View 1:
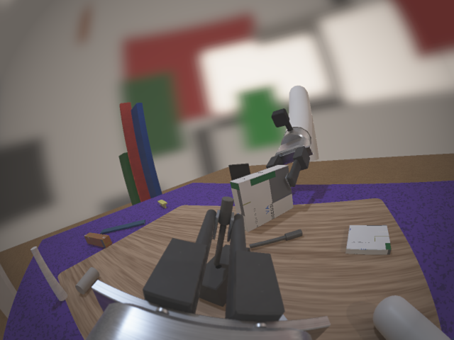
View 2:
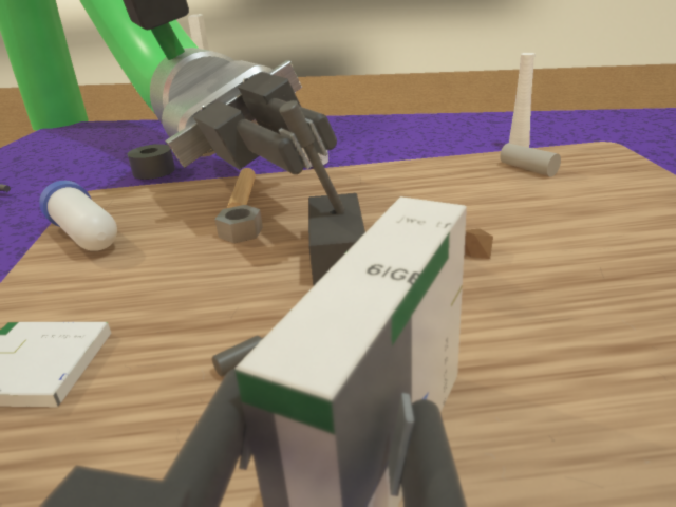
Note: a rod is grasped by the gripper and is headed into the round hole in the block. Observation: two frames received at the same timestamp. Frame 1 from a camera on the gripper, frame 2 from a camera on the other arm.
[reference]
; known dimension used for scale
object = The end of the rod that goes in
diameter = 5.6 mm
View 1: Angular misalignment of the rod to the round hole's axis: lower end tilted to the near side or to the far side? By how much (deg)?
far side, 8°
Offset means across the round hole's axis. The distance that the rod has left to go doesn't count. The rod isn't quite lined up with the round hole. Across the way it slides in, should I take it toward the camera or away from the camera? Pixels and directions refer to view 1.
toward
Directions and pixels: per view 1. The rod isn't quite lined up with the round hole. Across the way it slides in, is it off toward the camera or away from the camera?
away
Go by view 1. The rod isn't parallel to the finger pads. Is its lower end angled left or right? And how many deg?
0°
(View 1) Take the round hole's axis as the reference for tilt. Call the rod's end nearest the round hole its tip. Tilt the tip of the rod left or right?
Right
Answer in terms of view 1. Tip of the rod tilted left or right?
Left
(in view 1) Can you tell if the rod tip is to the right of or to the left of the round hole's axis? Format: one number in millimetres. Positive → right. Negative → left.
-1.1
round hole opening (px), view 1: (218, 266)
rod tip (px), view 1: (216, 263)
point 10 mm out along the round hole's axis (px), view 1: (216, 258)
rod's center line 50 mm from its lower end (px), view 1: (224, 219)
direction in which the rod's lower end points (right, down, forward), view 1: [-0.16, 0.97, 0.20]
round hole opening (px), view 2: (334, 212)
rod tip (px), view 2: (340, 211)
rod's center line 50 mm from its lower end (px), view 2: (304, 138)
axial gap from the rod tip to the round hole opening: 1.2 mm
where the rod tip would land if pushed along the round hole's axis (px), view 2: (340, 213)
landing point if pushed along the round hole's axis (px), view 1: (216, 264)
